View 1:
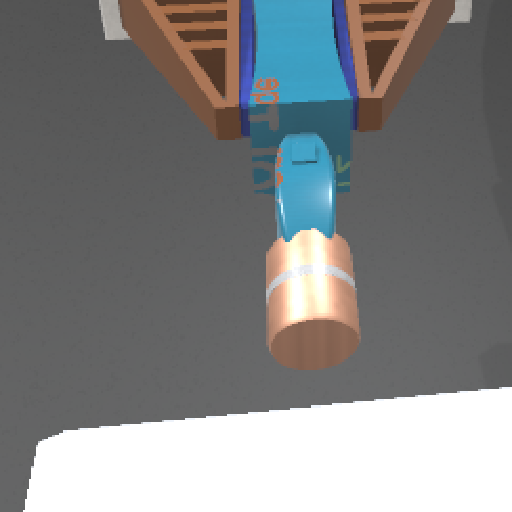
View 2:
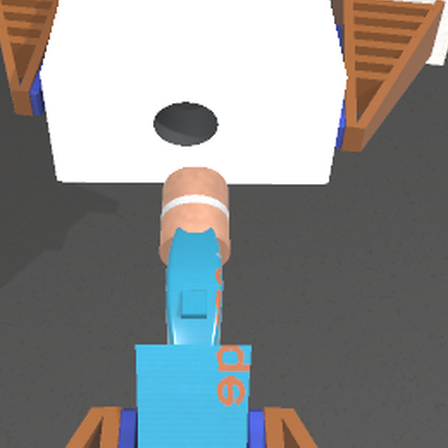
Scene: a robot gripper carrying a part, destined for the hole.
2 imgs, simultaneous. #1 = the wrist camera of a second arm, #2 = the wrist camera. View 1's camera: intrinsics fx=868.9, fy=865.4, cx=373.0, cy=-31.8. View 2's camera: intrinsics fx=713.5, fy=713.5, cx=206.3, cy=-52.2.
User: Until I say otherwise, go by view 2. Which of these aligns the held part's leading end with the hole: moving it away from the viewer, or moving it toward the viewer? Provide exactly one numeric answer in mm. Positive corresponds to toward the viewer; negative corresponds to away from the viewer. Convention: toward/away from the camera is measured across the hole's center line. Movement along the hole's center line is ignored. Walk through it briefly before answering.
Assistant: View 2: tip at (195, 185), hole at (185, 124)
View 1: tip at (314, 345), hole at (340, 447)
Let g be the gap along the axis, d the offset away from view 2's camera, and s the offset to the right in view 2
s ≈ 1.7 mm
In view 2 it looks 8.7 mm out along the axis: 0.75 g + 0.66 d - 0.01 s = 8.7
In view 1 it looks 9.5 mm out along the axis: 0.9 g - 0.44 d + 0.02 s = 9.5
Solving: g = 10.9 mm, d = 0.8 mm
=> 0.8
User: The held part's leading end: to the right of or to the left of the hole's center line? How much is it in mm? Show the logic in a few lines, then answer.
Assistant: Tip at (195, 185), hole at (185, 124)
Gap along the axis ≈ 11.0 mm
Pushed straight in, it lands at (196, 128)
Its miss has a component of 10.5 px to the right
Scale that way ≈ 6.25 px/mm
Offset = 10.5 / 6.25 = 1.7 mm
=> Right, 1.7 mm
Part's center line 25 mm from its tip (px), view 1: (302, 163)
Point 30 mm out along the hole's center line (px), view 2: (180, 309)
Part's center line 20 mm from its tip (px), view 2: (193, 320)
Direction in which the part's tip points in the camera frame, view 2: [0.00, -0.57, 0.82]
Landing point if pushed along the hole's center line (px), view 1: (321, 454)
